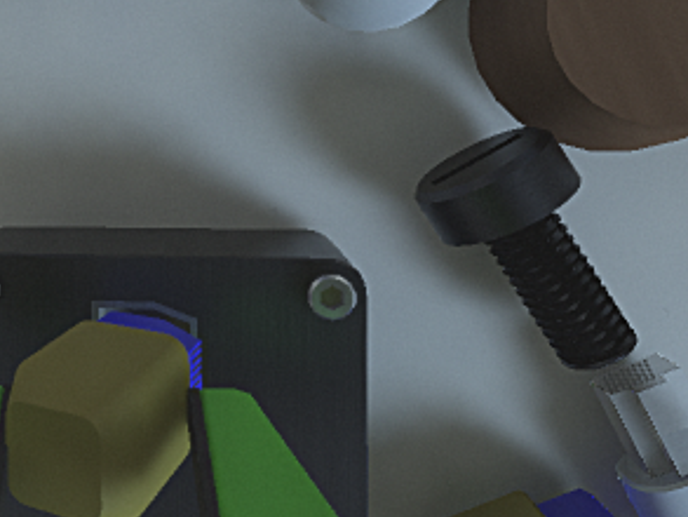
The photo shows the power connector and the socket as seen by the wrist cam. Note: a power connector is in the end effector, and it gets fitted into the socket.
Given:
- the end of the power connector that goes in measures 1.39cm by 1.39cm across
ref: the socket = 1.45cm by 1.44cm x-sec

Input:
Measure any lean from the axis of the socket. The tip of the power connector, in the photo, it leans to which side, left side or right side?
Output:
right
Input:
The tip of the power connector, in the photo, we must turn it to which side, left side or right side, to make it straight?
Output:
left
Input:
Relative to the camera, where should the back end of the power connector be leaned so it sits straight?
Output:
Toward the camera
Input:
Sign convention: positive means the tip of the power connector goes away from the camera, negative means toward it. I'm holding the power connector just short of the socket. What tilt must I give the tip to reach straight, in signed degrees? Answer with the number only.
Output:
6
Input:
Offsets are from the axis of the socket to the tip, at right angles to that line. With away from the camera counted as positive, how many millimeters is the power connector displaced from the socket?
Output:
-2 mm
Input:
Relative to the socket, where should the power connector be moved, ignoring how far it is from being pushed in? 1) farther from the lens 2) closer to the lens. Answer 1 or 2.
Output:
1
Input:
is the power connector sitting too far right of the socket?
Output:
yes
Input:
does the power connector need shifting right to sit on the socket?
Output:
no
